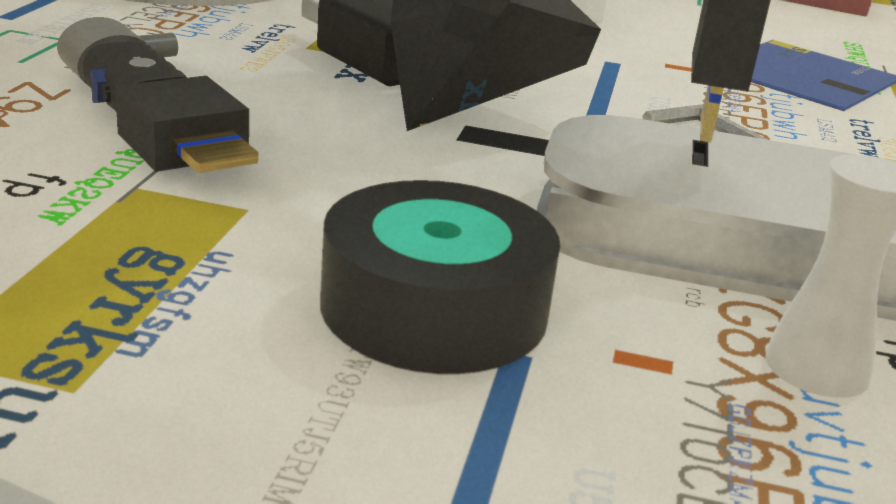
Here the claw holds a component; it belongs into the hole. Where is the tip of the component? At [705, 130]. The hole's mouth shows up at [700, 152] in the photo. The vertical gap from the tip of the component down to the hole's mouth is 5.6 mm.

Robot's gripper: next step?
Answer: It's lined up and straight, so guide it straight in.
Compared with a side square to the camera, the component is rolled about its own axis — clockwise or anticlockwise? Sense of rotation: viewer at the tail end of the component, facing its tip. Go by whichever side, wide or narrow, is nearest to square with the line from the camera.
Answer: Anticlockwise
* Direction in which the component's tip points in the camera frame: [-0.10, 0.88, 0.47]
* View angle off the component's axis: 70 degrees
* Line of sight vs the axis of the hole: 69 degrees
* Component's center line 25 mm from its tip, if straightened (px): [729, 24]
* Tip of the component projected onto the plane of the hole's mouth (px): [700, 153]
